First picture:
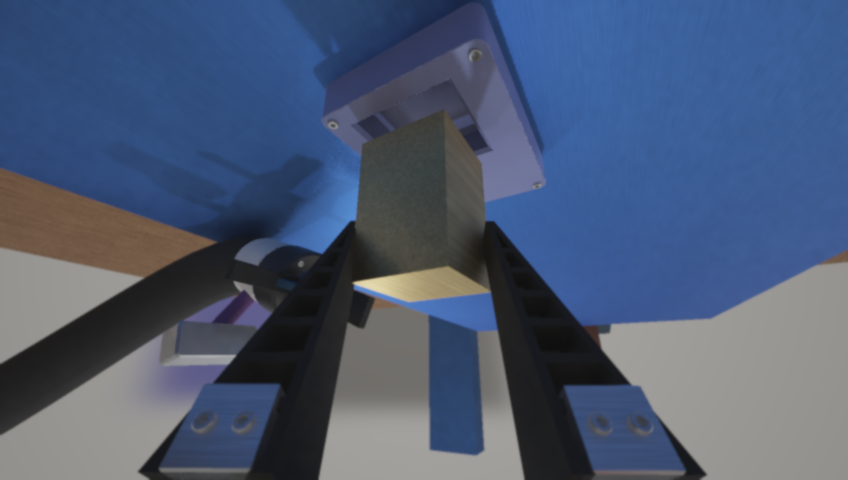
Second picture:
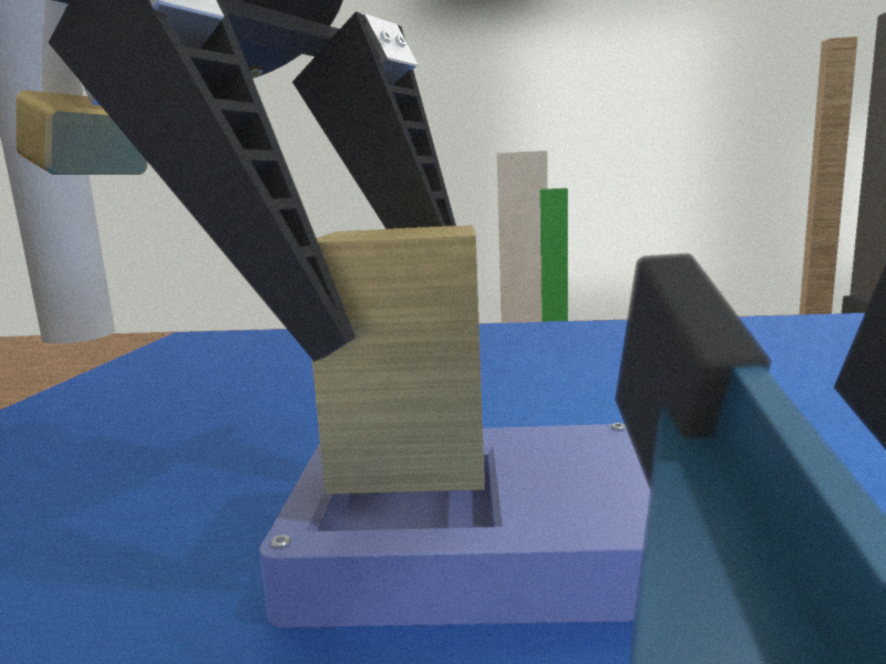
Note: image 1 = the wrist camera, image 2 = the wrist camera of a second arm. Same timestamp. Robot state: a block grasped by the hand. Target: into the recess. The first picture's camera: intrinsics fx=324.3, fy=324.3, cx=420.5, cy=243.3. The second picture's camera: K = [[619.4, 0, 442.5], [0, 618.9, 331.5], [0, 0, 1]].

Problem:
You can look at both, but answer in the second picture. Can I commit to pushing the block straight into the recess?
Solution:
Yes. It's lined up and straight, so push it straight in.

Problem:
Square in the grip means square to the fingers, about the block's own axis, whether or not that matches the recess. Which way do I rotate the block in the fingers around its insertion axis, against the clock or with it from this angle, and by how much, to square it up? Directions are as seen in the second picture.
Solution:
With the clock, 30.4°

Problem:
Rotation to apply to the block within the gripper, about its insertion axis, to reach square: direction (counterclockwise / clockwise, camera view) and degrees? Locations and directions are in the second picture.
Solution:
clockwise, 30.4°

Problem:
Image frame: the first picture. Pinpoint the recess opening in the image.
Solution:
[425, 138]

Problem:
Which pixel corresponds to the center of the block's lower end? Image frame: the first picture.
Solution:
[424, 153]

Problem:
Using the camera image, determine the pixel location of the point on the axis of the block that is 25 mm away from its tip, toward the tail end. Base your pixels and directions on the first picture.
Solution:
[424, 198]

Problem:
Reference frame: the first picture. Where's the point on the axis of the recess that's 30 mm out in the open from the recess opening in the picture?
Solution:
[425, 190]

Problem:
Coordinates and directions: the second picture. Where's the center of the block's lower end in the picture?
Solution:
[411, 458]

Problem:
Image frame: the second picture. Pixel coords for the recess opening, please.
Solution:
[411, 483]

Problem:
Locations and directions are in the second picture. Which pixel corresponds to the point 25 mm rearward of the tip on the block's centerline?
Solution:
[406, 379]

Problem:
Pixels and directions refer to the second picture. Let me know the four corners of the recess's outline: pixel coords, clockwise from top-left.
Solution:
[347, 453], [487, 449], [494, 523], [314, 527]

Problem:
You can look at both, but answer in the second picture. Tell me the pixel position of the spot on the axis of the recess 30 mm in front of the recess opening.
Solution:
[405, 390]

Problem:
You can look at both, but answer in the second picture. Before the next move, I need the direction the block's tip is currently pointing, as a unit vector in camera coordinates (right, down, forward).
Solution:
[0.05, 0.97, 0.22]

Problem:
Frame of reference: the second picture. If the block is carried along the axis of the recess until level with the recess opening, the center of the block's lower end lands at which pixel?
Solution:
[412, 485]

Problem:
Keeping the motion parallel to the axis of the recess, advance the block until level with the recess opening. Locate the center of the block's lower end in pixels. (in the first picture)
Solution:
[424, 139]
